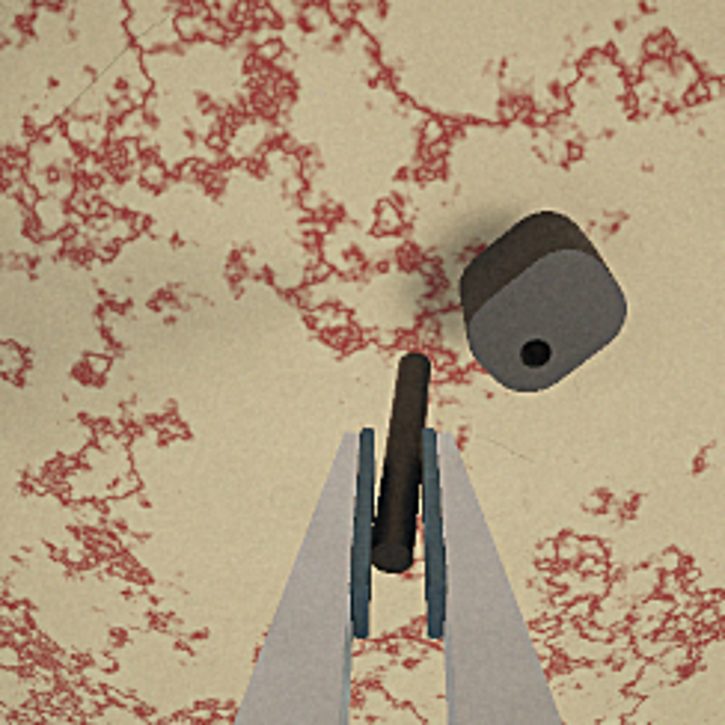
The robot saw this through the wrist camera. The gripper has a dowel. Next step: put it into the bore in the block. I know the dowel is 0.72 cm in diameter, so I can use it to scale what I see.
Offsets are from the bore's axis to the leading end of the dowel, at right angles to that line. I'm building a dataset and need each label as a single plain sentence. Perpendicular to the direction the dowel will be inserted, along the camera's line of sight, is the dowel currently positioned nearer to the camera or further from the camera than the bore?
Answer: It is positioned nearer to the camera.

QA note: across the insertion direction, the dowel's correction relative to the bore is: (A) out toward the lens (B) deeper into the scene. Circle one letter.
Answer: B

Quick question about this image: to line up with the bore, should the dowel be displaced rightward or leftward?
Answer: It should be displaced rightward.

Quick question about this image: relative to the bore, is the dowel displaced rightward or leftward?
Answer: It's displaced leftward.

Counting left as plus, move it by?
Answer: -27.5 mm

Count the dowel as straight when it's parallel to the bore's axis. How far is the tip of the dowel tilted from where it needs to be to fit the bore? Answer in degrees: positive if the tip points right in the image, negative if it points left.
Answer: +5.6°

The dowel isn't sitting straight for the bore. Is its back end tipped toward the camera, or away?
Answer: Away
